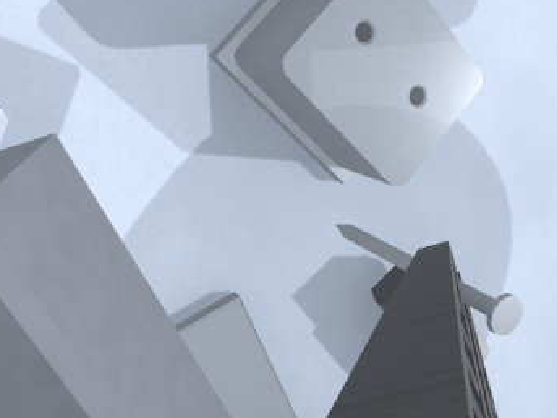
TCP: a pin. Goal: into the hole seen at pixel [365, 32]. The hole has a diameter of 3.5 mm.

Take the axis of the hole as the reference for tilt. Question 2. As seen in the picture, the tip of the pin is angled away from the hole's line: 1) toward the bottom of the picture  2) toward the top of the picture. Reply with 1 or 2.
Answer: 2
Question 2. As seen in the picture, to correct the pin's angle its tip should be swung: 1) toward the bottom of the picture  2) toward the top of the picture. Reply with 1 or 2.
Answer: 1
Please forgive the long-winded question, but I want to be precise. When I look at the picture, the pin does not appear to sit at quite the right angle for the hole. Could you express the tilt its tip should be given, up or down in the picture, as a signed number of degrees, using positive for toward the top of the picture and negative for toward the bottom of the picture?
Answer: -2°
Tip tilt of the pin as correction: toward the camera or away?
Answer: As correction, the tip should be tilted 2° away from the camera.
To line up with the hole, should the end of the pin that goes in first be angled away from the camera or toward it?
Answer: away
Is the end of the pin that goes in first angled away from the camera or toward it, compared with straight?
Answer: toward
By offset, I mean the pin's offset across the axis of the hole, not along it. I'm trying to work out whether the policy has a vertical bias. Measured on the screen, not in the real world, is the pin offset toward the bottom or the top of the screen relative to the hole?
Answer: Bottom
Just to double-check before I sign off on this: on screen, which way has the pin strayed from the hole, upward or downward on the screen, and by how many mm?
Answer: Downward, 34.0 mm
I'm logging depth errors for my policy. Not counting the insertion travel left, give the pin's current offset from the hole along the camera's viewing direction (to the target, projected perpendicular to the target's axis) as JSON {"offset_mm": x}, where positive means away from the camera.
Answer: {"offset_mm": -1.8}
